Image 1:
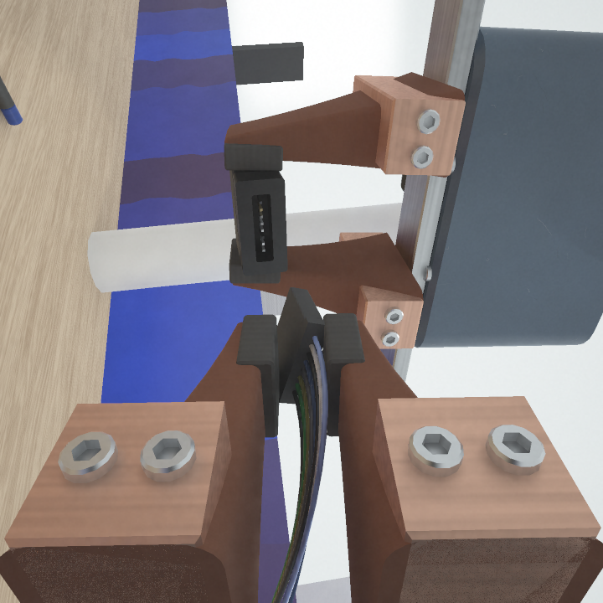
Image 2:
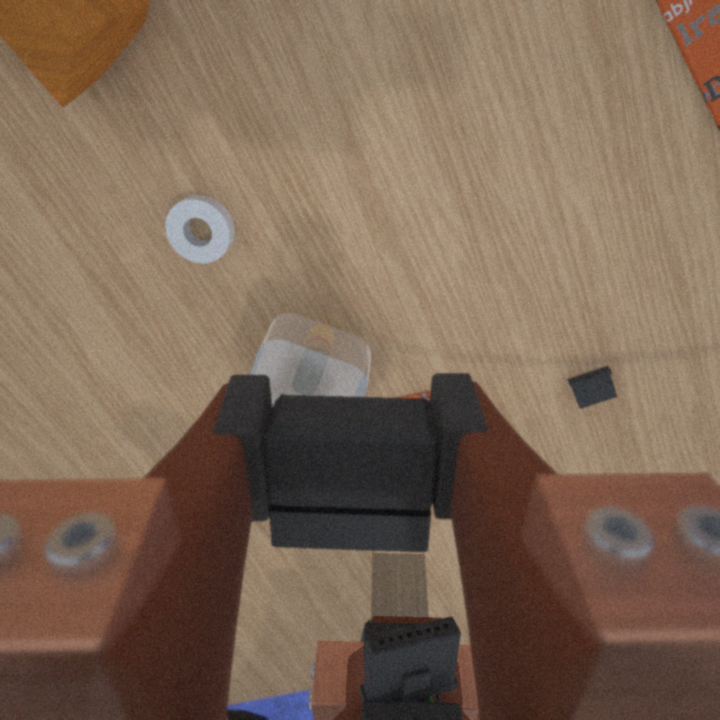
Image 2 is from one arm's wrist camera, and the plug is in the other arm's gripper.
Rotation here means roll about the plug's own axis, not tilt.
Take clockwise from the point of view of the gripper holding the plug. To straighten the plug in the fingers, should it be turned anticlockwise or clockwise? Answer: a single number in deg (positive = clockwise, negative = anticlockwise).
-18
